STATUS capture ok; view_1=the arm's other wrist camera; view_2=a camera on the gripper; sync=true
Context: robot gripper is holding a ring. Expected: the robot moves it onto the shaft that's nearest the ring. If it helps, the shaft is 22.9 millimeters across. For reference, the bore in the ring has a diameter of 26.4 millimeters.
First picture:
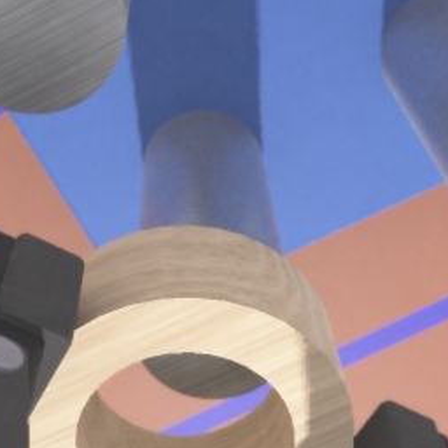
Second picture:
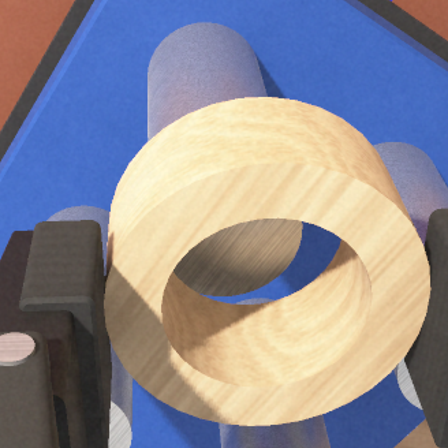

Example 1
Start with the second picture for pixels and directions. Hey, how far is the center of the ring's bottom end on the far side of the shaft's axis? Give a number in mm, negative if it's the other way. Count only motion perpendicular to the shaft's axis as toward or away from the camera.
-2.7
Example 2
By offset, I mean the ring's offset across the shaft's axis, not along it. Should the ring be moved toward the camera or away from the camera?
away from the camera
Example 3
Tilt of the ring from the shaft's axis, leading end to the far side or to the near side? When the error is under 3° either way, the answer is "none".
none
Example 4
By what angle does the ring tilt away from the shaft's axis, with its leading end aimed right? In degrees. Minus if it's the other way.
0
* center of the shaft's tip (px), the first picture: (215, 333)
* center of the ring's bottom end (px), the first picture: (183, 358)
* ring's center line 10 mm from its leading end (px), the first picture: (184, 401)
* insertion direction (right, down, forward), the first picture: [-0.03, -0.50, 0.86]
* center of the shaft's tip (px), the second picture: (225, 234)
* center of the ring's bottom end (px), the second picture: (251, 230)
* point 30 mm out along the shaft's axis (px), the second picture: (243, 365)
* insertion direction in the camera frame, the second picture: [-0.01, -0.59, 0.81]
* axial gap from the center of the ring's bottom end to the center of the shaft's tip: 4.4 mm
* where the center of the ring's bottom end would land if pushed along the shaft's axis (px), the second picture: (248, 214)
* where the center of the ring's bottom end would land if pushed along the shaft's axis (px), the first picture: (183, 341)
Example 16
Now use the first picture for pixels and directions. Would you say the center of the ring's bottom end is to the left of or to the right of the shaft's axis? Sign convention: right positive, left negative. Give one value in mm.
-4.6
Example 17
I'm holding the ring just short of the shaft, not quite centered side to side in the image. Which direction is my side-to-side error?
Leftward.
